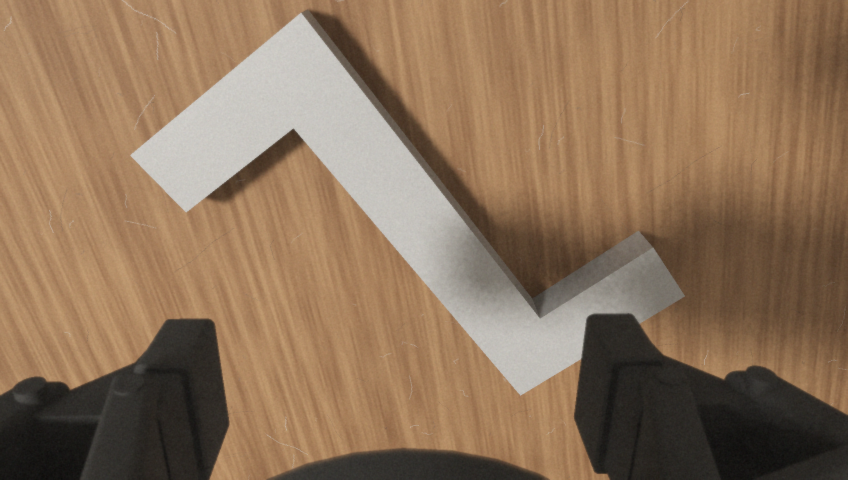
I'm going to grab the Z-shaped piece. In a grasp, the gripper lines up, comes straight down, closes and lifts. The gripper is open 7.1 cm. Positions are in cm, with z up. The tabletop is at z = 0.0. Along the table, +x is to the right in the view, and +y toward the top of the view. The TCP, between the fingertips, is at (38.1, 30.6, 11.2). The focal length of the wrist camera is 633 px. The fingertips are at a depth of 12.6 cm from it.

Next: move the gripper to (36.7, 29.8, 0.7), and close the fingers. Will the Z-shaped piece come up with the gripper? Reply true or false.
false
